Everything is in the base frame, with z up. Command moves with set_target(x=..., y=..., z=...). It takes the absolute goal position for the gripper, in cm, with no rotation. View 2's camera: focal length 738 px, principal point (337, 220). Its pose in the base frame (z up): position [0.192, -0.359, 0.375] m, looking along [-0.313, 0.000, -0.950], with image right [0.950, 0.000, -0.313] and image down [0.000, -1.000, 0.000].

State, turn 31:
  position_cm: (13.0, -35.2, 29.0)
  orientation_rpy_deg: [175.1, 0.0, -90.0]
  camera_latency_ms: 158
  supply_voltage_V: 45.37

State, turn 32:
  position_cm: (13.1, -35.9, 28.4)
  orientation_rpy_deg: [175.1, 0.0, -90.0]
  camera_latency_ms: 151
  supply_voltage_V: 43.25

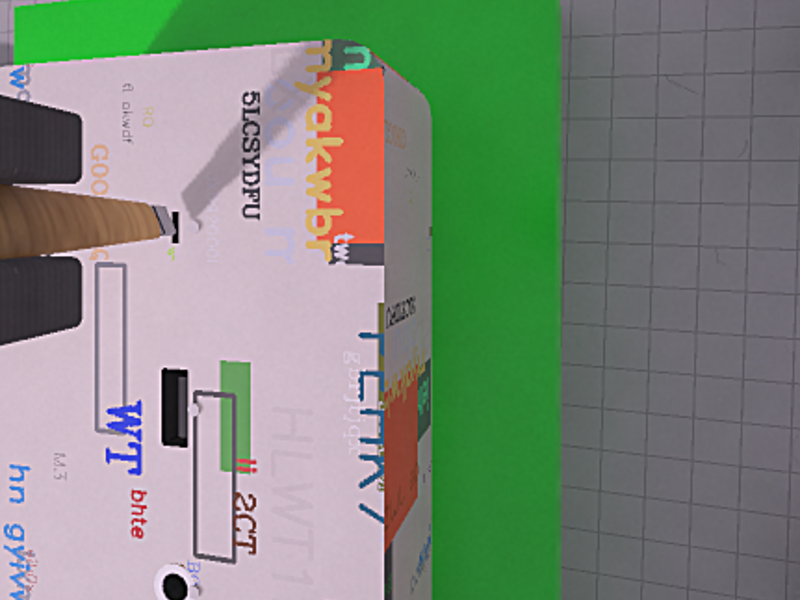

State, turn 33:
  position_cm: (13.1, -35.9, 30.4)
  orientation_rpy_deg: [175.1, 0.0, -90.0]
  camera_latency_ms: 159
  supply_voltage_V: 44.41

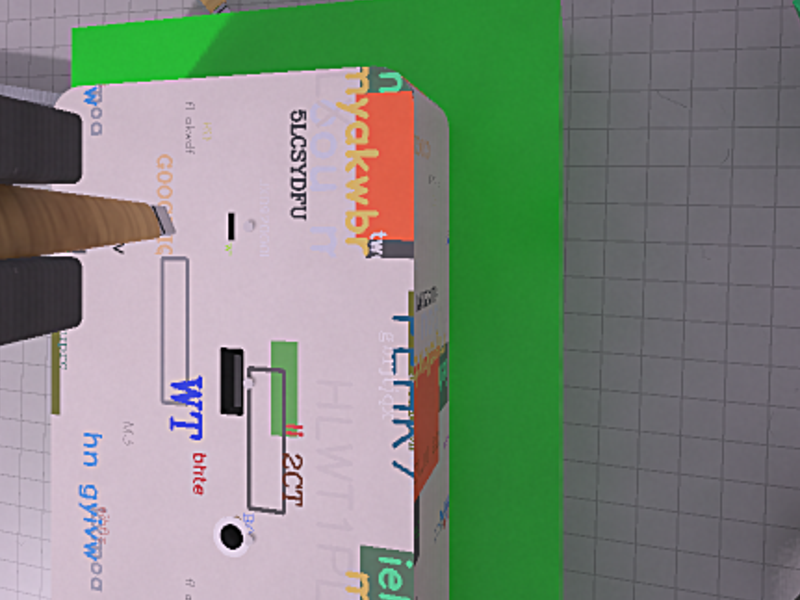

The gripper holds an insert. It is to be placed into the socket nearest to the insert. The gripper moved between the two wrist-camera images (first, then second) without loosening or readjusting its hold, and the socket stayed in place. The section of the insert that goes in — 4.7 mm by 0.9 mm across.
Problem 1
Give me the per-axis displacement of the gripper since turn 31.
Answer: (0.1, -0.7, 1.4)
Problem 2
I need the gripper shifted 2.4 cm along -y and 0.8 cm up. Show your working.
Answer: Now at (13.1, -35.9, 30.4)
Move by (0.0, -2.4, 0.8)
x: 13.1 + 0.0 = 13.1
y: -35.9 - 2.4 = -38.3
z: 30.4 + 0.8 = 31.2
Final answer: set_target(x=13.1, y=-38.3, z=31.2)
